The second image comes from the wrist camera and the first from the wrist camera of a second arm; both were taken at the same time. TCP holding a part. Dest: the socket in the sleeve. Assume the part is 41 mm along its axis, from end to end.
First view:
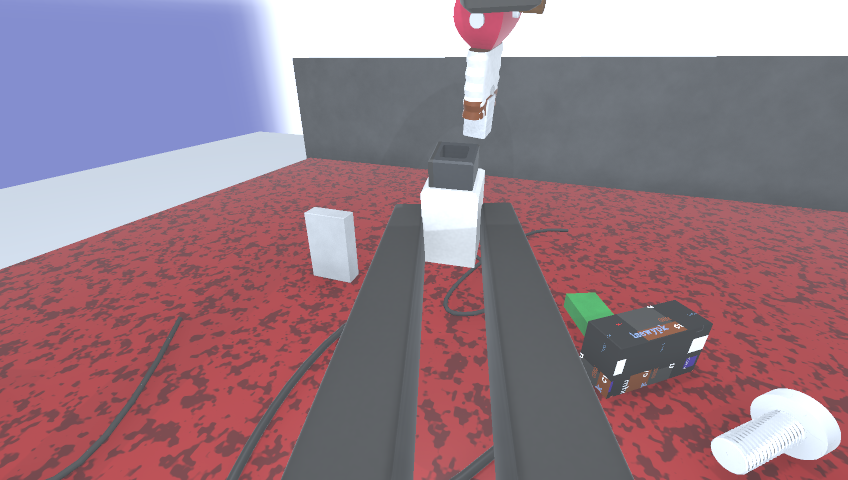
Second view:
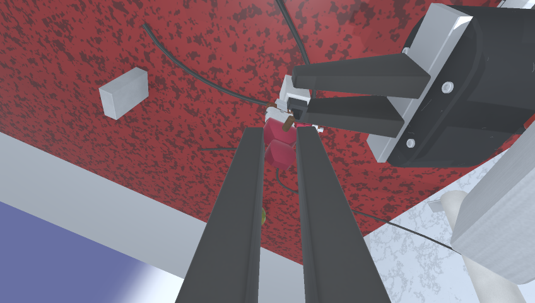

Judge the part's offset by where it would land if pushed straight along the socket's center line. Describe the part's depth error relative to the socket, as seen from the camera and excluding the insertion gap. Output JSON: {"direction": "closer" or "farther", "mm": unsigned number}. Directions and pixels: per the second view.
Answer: {"direction": "closer", "mm": 6.4}
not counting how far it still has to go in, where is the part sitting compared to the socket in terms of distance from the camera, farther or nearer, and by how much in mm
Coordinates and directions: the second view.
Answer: nearer, 6.4 mm
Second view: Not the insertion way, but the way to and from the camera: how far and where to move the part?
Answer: 6.4 mm farther from the camera
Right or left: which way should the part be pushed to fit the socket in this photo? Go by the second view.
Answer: It should be pushed to the right.
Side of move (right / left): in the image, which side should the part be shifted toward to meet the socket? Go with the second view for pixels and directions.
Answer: Right
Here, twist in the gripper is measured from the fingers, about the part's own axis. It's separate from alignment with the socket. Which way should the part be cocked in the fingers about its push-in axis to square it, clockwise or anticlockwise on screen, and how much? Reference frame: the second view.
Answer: anticlockwise, 27.4°
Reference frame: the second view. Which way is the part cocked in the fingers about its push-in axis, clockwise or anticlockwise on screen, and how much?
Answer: clockwise, 27.4°
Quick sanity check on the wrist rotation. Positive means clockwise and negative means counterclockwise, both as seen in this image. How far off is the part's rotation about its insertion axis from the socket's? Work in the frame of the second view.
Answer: 11.6°
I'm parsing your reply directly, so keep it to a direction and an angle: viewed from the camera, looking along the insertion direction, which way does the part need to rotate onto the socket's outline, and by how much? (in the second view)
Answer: counterclockwise 11.6°
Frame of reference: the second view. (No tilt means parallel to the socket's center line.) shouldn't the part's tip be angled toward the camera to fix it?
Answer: yes
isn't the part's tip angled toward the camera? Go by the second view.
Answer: no
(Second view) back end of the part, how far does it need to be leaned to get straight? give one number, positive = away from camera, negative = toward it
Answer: +3.0°
